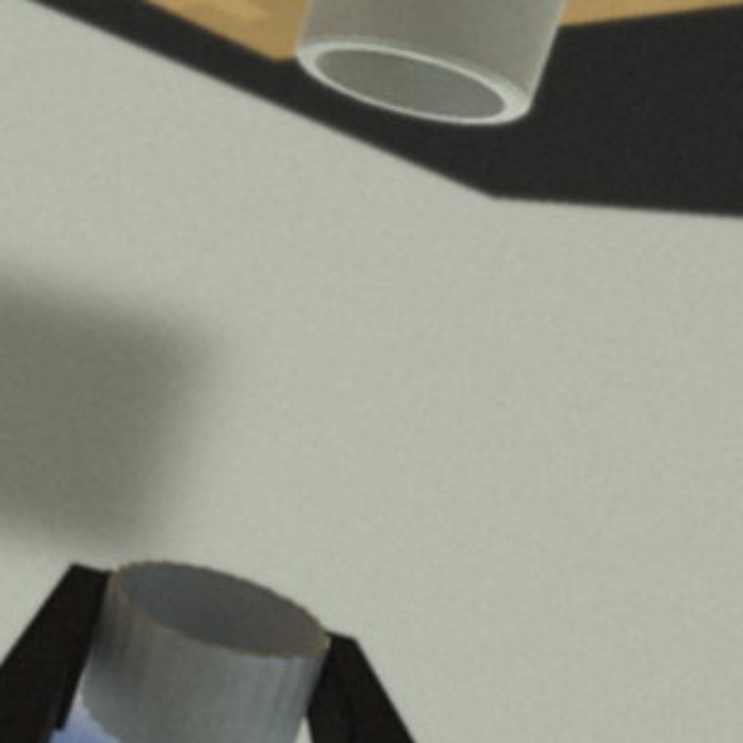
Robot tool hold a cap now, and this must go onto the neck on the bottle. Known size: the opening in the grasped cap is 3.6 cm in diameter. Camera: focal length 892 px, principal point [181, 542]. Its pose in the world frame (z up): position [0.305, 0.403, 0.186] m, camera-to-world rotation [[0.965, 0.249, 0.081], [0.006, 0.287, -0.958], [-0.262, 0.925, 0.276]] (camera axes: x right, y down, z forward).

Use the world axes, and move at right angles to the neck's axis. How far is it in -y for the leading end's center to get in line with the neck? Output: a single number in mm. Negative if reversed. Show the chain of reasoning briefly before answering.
Move right ≈ 4.4 mm, along [0.99, 0.16, 0.00]
Move away from the camera ≈ -3.9 mm, along [0.16, -0.99, 0.00]
y: 4.4 × 0.16 + -3.9 × -0.99 = 4.6 mm
Answer: -4.6

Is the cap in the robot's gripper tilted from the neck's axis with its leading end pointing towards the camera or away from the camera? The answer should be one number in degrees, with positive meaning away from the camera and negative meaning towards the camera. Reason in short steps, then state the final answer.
If it were straight, the cap would be seen about 109° from end-on
It's seen about 109° from end-on
Its rear end leans 109 - 109 = 0°
Answer: 0

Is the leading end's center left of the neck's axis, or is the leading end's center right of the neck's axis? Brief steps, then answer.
Leading end at [220, 605], neck at [408, 86]
Gap along the axis ≈ 85.2 mm
Pushed straight on, it lands at [377, 85]
Its miss has a component of 29.9 px left
Scale that way ≈ 6.87 px/mm
Offset = 29.9 / 6.87 = 4.4 mm
Answer: left

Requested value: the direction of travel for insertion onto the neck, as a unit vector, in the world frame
[0.00, 0.00, -1.00]

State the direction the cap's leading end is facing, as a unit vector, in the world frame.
[0.00, 0.00, -1.00]

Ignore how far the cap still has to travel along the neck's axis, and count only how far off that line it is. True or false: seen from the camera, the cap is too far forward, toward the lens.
False
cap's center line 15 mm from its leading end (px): [197, 680]
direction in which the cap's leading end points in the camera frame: [0.26, -0.92, -0.28]
